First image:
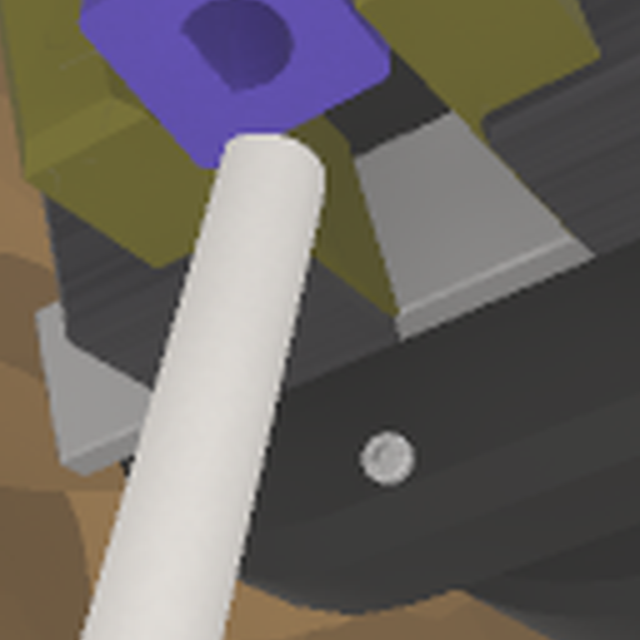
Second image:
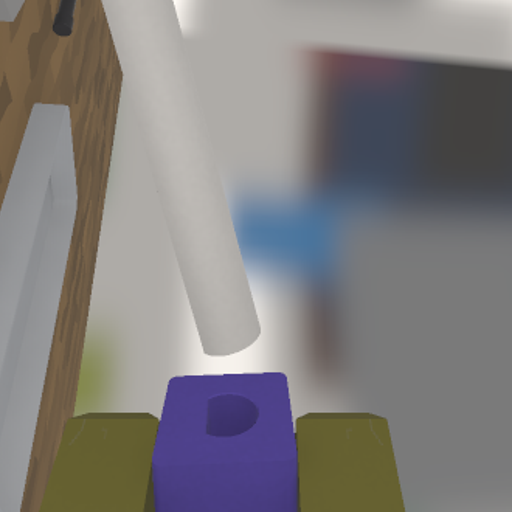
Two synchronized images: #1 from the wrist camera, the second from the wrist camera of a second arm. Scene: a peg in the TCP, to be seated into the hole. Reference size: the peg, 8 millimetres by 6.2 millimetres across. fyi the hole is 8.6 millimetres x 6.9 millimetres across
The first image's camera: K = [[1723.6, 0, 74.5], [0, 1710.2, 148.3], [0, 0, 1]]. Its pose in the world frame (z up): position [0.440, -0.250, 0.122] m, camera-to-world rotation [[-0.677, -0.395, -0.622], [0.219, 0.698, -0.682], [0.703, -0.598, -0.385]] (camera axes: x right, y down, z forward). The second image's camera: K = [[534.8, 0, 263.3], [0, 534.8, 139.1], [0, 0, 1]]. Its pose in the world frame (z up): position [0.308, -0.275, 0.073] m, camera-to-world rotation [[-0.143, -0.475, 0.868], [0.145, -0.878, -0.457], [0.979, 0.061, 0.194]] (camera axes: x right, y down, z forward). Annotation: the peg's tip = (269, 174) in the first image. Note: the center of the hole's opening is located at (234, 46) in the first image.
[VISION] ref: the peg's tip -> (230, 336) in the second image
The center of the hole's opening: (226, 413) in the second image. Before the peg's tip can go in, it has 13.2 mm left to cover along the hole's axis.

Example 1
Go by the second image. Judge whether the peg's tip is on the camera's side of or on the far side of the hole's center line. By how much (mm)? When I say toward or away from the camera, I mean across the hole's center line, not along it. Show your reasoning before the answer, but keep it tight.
The second image: tip at (230, 336), hole at (226, 413)
The first image: tip at (269, 174), hole at (234, 46)
Let g be the gap along the axis, d the offset away from the second image's camera, and s the offset to the right in the second image
s ≈ 0.8 mm
In the second image it looks 8.6 mm out along the axis: 0.8 g + 0.6 d = 8.6
In the first image it looks 9.0 mm out along the axis: 0.55 g - 0.66 d - 0.51 s = 9.0
Solving: g = 13.2 mm, d = -3.3 mm
Final answer: 3.3 mm to the camera's side

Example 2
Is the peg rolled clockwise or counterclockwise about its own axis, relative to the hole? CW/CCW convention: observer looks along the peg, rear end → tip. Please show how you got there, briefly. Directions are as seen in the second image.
Across its tip, its midline runs from (208, 337) to (253, 335)
Matched to the hole, that would run from (206, 342) to (254, 330)
So it's rolled about 19° clockwise
Final answer: Clockwise

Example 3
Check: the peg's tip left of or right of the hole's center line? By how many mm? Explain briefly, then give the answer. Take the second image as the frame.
Tip at (230, 336), hole at (226, 413)
Gap along the axis ≈ 13.2 mm
Pushed straight in, it lands at (233, 429)
Its miss has a component of 6.0 px right
Scale that way ≈ 7.53 px/mm
Offset = 6.0 / 7.53 = 0.8 mm
Final answer: 0.8 mm right

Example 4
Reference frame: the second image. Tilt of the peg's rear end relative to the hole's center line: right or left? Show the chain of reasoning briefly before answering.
Tip at (230, 336)
30 mm back along its center line: (166, 107)
If it were straight, that would be at (223, 99)
The difference has a component of 57.4 px left
At about 8.67 px/mm, that's 57.4 / 8.67 = 6.6 mm
Its rear end leans asin(6.6 / 30) = 13° that way, so its tip points right
Final answer: Left
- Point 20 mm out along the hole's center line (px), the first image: (231, 209)
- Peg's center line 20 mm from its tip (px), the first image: (211, 394)
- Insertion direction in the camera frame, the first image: [0.09, -0.60, 0.80]
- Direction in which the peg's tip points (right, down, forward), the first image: [0.26, -0.68, 0.68]
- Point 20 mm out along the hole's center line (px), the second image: (222, 275)
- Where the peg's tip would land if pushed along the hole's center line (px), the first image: (269, 69)

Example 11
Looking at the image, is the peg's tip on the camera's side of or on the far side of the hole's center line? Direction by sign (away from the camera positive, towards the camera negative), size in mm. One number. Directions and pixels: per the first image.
2.2

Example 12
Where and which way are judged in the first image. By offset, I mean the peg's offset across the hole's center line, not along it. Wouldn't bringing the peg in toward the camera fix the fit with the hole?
Yes
